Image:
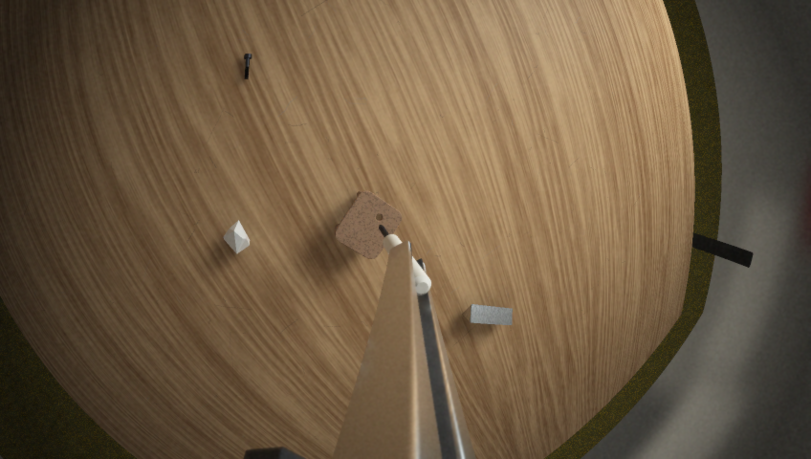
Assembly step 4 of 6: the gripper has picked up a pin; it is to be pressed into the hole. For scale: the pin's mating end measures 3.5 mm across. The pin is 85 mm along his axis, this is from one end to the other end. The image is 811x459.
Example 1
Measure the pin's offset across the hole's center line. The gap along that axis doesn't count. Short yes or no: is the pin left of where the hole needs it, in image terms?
Yes

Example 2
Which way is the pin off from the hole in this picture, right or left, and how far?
Left, 2.9 mm

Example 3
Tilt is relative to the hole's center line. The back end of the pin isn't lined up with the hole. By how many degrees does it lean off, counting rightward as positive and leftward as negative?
-4°

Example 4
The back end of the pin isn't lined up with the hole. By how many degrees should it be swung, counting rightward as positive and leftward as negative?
+4°

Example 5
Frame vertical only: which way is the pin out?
Toward the bottom

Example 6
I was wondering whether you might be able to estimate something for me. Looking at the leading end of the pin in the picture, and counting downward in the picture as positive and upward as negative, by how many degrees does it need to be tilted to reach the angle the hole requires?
+4°

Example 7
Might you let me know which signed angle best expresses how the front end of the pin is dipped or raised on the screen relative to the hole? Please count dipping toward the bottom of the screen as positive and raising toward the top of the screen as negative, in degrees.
-4°

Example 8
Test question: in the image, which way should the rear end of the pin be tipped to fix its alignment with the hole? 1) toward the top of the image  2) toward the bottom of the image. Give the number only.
1
